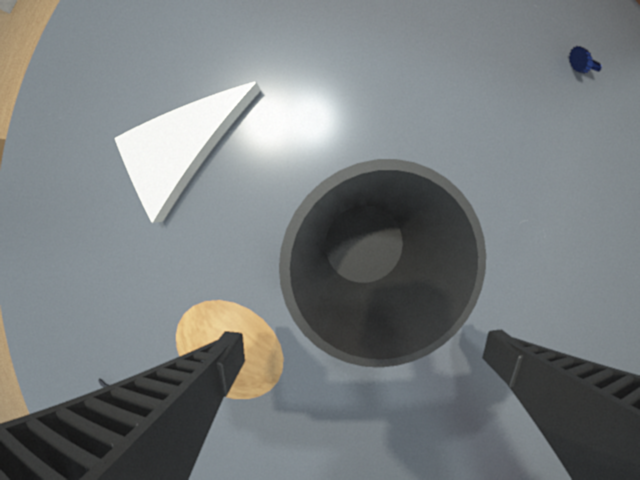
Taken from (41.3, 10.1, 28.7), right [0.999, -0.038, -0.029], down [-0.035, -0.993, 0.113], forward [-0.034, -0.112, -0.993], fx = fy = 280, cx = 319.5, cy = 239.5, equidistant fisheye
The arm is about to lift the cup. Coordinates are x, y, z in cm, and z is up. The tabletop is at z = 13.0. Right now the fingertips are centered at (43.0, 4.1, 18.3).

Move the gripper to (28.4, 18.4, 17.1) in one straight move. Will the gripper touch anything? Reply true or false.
true
